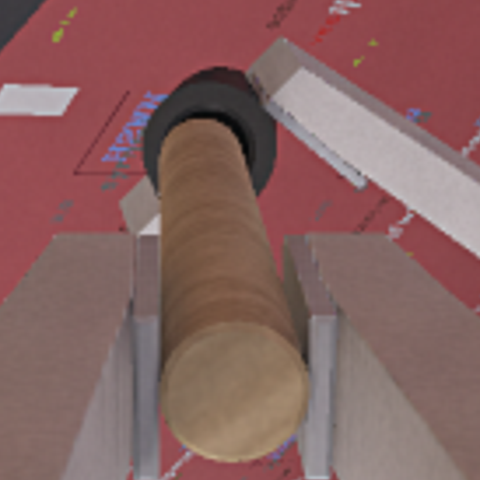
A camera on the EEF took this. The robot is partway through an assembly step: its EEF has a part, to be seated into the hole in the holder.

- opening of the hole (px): (208, 149)
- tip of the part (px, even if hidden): (201, 157)
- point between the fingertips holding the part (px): (220, 303)
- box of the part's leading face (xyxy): [164, 121, 237, 193]
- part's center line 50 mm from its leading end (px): (217, 270)
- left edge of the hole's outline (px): (169, 149)
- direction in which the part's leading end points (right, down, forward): [0.03, -0.22, 0.98]
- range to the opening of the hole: 19.4 cm
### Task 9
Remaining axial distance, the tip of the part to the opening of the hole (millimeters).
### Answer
Hard to tell when looking along the axis: about 15 to 35 mm. A side view would settle it.
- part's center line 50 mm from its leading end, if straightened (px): (167, 229)
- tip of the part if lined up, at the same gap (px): (197, 175)
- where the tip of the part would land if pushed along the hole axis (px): (212, 134)
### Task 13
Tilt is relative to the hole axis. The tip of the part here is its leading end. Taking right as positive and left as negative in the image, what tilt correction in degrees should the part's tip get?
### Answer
5°
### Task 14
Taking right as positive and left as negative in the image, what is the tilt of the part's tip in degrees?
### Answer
-5°
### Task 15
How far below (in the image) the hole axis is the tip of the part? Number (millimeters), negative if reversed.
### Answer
-2
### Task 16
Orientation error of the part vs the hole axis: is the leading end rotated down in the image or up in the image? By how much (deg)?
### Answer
up, 4°
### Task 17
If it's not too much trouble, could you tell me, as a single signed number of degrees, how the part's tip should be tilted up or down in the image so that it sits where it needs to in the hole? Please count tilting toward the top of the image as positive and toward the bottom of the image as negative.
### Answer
-4°
